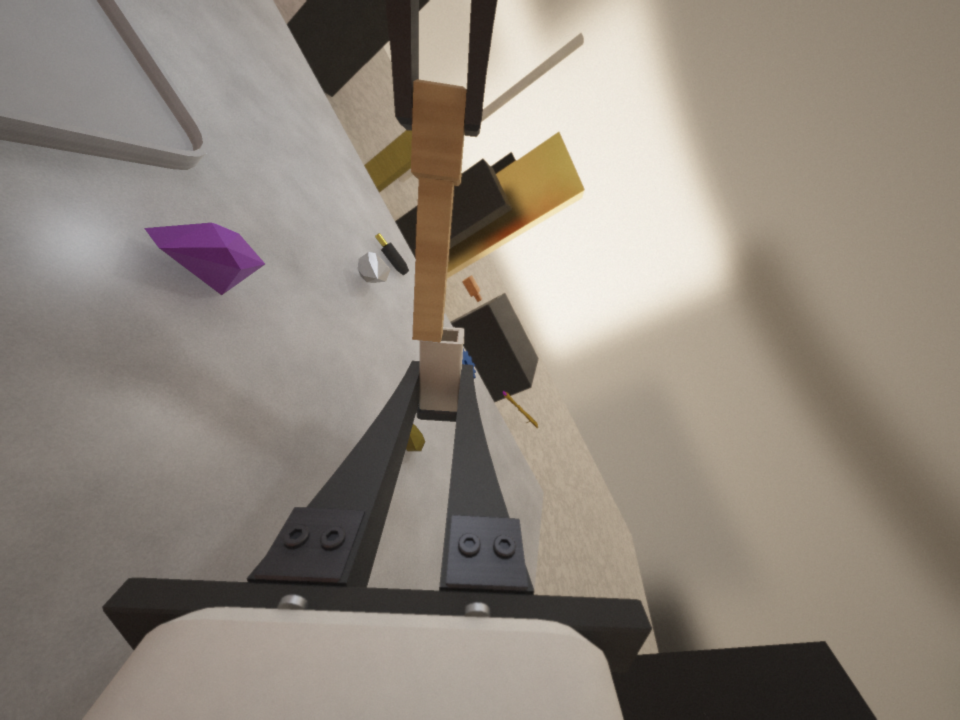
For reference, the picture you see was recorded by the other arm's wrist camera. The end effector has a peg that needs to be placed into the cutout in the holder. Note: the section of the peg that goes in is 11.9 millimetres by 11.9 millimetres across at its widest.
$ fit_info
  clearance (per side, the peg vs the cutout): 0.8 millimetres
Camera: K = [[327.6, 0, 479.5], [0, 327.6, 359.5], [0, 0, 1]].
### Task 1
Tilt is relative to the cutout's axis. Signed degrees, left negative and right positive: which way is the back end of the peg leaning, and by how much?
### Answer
+2°

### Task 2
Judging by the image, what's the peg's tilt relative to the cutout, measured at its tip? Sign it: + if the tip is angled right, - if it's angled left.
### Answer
-2°

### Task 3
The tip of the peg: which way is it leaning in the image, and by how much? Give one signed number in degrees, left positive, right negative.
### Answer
2°

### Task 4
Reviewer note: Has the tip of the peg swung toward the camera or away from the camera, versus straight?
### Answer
The tip has swung 4° toward the camera.

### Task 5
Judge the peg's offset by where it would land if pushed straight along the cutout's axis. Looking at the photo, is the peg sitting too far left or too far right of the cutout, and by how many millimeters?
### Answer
Too far left, 6.6 mm

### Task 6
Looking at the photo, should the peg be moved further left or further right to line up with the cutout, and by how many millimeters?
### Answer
Further right, 6.6 mm

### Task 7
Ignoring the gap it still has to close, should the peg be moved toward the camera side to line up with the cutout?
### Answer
No

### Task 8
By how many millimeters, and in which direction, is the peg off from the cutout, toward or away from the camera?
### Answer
5.0 mm toward the camera
